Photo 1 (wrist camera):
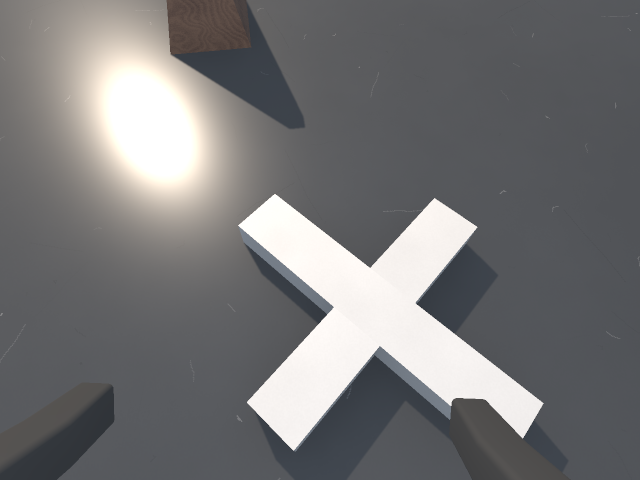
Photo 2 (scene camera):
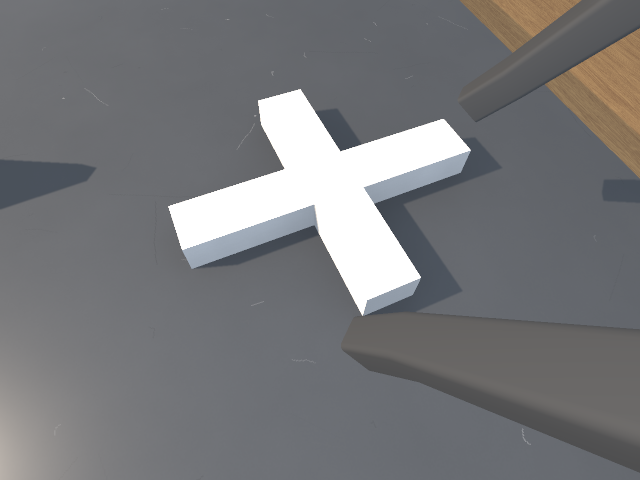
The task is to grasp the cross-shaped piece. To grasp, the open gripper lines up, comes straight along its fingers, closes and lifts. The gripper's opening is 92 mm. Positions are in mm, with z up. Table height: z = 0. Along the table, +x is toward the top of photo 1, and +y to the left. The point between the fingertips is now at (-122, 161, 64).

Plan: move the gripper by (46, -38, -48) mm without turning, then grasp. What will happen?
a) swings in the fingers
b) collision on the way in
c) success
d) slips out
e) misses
d

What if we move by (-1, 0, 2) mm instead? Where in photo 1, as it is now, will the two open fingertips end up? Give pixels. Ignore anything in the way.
(110, 407) and (452, 421)
